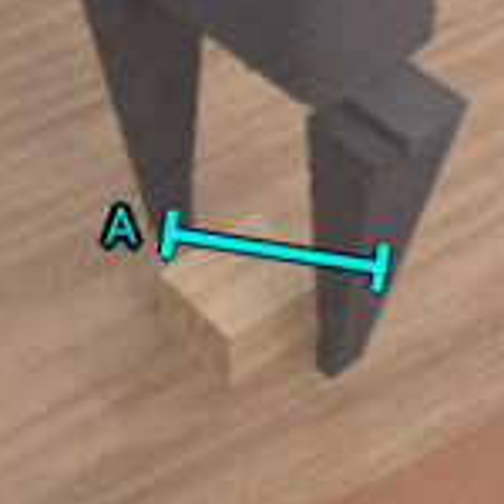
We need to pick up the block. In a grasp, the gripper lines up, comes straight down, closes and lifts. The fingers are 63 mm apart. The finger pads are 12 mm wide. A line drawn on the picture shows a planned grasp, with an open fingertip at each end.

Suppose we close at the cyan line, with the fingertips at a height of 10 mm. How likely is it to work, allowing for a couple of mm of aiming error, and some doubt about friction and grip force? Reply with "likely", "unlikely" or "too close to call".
unlikely
